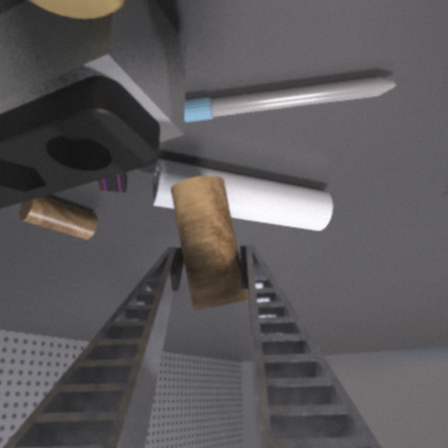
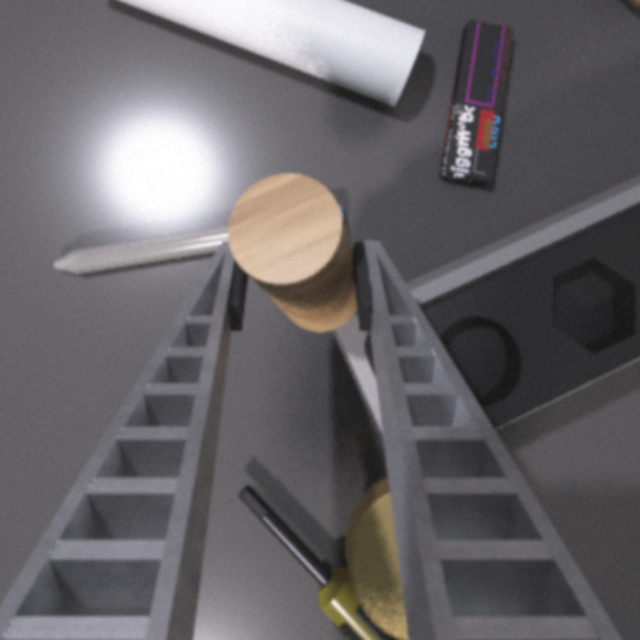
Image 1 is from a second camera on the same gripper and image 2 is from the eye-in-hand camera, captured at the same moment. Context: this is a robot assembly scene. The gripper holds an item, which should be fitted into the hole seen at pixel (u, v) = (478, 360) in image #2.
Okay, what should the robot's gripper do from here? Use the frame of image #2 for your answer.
Tilt the item's back end 10° to the right and 13° toward the bottom of the picture, pivoting on its tip. Shift the item 0.0406 m to the right and 0.0181 m toward the bottom of the picture. Then guide it straight in.
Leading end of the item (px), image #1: (197, 185)
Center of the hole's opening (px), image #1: (79, 154)
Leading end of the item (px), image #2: (320, 288)
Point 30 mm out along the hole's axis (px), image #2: (519, 376)
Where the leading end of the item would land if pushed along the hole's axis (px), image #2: (320, 289)
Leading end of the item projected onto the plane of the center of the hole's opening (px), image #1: (197, 178)
